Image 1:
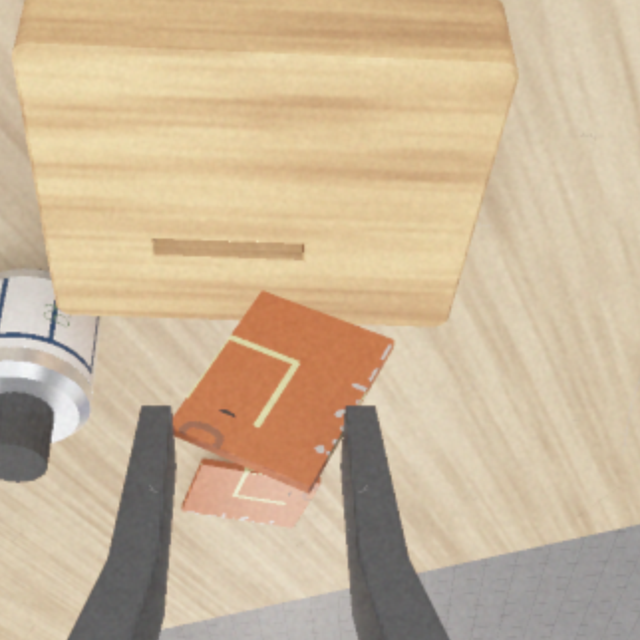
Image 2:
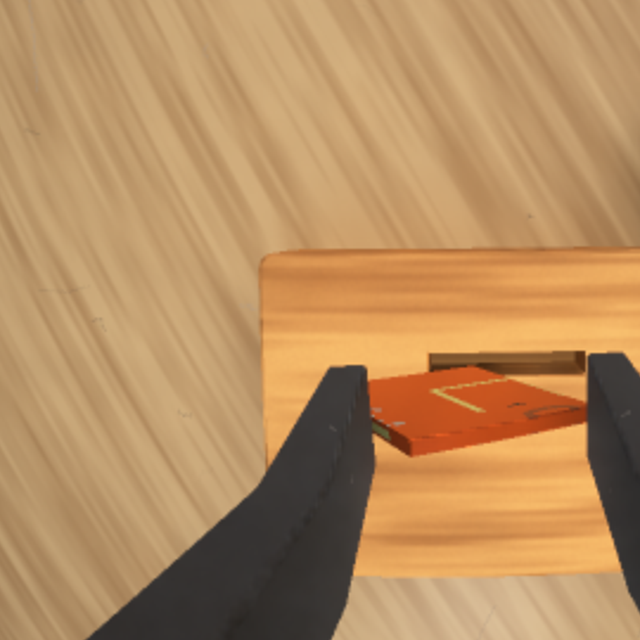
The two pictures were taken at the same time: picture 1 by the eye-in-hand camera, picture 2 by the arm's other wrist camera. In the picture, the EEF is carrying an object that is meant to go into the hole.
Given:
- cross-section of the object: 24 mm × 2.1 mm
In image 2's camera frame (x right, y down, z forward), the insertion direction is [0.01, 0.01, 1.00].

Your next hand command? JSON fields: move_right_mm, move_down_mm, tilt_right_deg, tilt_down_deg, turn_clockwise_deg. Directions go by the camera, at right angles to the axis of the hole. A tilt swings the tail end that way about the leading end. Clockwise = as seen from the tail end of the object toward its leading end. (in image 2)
{"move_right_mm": 16.6, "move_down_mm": -0.2, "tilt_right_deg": -27, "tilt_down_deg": 0, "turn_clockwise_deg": 2}
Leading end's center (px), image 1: (327, 318)
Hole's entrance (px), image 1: (228, 250)
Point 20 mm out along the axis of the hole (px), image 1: (225, 339)
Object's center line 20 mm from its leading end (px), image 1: (272, 403)
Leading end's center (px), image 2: (399, 382)
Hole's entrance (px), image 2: (507, 364)
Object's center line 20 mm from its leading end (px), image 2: (460, 410)
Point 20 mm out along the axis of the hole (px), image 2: (515, 388)
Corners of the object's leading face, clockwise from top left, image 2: (321, 385), (472, 365), (472, 379), (322, 400)
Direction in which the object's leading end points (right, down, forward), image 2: [-0.44, 0.01, 0.90]
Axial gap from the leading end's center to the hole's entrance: 14.7 mm
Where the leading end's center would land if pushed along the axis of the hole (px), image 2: (406, 365)
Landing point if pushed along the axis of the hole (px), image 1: (324, 253)
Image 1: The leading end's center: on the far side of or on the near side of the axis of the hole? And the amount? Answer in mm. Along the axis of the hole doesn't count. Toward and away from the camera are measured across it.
0.9 mm to the far side
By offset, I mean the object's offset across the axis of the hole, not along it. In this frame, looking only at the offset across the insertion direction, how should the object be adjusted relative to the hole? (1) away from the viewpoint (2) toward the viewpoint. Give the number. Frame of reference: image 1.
2
